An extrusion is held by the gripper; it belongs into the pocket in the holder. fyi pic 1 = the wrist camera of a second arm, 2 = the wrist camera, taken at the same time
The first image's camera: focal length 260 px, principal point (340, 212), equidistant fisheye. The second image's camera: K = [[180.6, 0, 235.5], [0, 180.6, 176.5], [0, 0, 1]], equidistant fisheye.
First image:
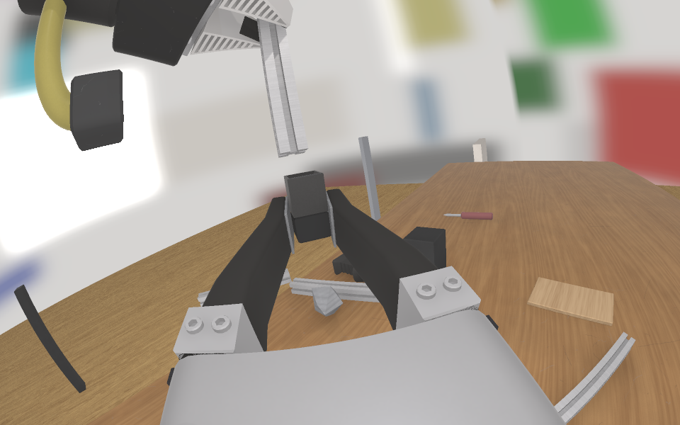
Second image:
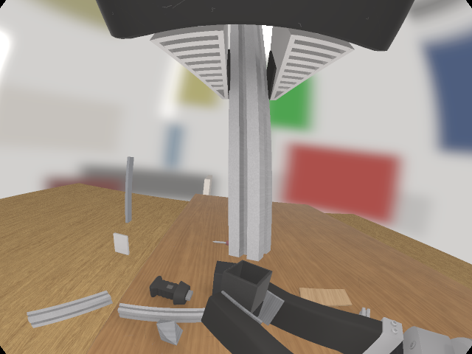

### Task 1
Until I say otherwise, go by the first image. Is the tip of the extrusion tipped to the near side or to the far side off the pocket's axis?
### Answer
Near side
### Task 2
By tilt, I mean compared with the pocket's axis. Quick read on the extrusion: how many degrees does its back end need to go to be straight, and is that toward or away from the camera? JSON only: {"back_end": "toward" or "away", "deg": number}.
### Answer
{"back_end": "toward", "deg": 10}
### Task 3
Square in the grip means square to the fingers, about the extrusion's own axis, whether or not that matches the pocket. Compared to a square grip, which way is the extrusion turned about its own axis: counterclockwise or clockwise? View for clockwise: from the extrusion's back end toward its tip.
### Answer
Clockwise
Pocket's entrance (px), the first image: (302, 174)
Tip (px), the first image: (292, 153)
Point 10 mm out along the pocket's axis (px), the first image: (299, 156)
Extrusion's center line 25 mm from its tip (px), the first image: (284, 110)
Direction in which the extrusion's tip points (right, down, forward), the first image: [0.20, 0.97, 0.11]
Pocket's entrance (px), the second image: (249, 271)
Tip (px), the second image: (250, 252)
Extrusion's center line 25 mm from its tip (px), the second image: (251, 201)
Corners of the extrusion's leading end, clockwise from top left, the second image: (228, 255), (244, 245), (270, 250), (258, 261)
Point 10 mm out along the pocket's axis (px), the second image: (252, 255)
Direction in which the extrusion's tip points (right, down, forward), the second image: [0.00, 1.00, -0.04]
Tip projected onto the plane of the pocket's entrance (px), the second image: (245, 274)
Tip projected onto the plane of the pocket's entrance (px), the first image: (296, 175)
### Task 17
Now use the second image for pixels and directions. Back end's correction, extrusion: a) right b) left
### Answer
a
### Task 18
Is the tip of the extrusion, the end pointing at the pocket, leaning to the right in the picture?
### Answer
Yes
